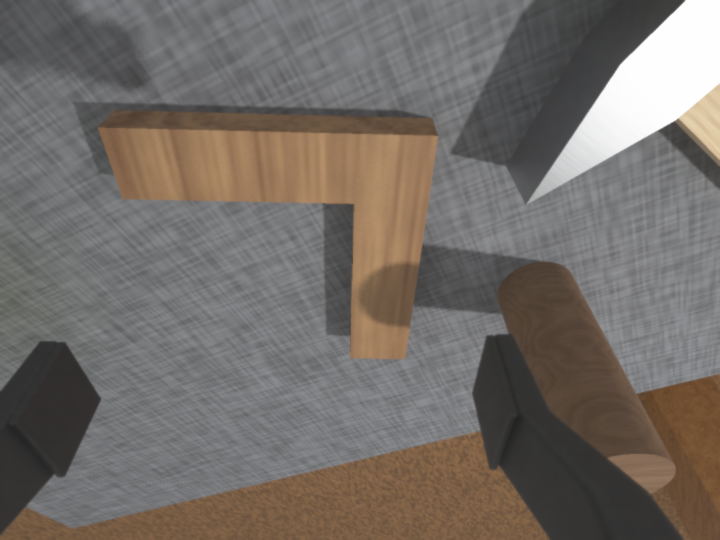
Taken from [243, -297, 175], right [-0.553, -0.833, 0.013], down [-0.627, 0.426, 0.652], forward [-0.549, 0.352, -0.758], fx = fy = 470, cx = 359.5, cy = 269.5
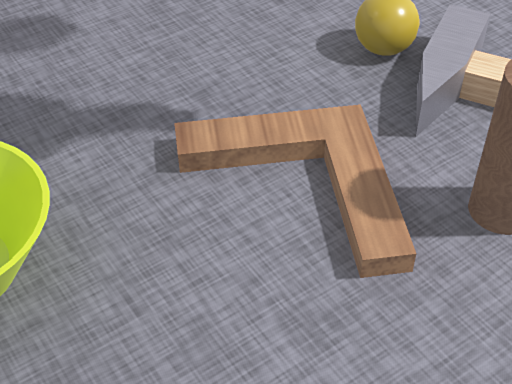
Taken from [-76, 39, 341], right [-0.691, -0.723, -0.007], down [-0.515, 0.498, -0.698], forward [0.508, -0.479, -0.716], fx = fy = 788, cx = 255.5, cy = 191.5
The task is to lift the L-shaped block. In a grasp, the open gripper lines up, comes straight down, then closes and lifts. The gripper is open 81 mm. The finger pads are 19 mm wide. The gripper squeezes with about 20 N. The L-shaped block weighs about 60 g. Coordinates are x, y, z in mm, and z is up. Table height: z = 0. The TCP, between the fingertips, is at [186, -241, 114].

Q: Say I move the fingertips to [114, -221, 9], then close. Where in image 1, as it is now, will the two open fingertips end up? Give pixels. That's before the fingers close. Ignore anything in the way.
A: [286, 283] and [456, 280]

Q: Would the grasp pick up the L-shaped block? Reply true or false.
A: true

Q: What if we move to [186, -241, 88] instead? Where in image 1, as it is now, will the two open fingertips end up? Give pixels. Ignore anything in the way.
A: [130, 286] and [457, 281]

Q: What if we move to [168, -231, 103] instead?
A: [142, 387] and [461, 382]
